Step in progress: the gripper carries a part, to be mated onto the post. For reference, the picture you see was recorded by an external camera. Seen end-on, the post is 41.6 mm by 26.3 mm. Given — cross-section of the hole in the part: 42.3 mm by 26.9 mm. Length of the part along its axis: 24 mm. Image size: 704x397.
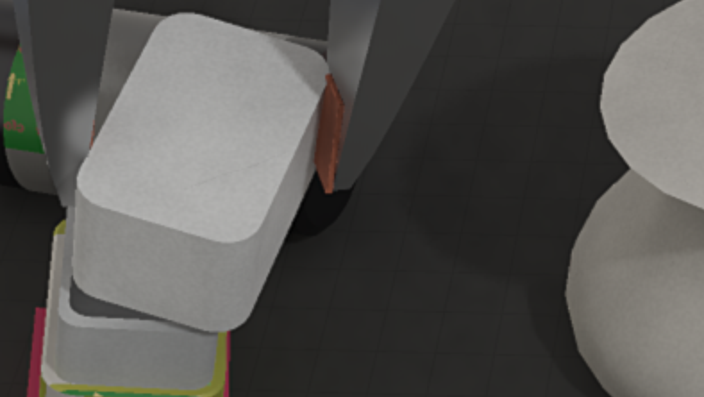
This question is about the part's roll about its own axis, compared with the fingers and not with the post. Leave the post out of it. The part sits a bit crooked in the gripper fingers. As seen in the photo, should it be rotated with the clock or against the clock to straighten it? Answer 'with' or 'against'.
against
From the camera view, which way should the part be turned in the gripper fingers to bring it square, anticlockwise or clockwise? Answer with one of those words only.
anticlockwise
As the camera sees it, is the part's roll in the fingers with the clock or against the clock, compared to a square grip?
with the clock
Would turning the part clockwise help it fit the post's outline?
No.
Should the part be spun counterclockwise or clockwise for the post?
Counterclockwise
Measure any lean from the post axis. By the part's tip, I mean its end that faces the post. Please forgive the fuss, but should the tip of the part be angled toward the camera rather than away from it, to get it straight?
Yes
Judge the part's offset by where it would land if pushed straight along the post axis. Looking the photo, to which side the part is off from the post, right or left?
Right
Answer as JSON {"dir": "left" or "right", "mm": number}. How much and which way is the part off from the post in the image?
{"dir": "right", "mm": 8.4}
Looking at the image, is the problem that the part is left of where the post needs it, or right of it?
It's right of it.
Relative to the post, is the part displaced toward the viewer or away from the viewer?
Away from the viewer
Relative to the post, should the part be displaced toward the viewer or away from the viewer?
Toward the viewer
